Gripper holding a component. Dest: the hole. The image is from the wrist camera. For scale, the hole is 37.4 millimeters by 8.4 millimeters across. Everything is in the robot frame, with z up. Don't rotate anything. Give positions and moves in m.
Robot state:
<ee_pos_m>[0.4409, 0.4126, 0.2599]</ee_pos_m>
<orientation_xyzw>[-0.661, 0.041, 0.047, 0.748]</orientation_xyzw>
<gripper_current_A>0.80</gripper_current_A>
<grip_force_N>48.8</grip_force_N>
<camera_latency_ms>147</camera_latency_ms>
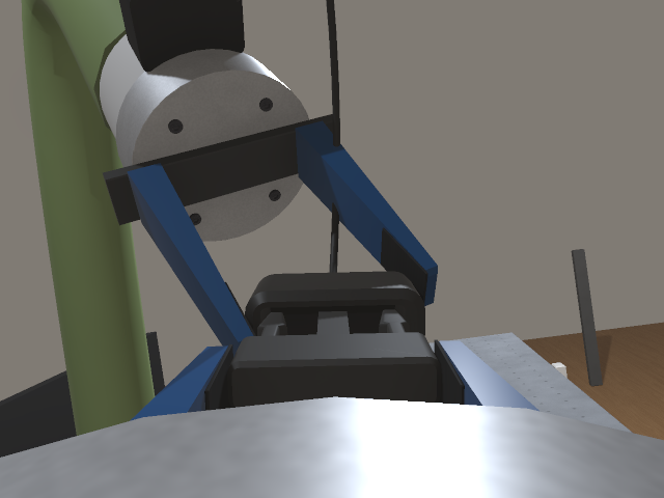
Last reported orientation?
[-0.661, 0.041, 0.047, 0.748]

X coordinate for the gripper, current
0.4409 m
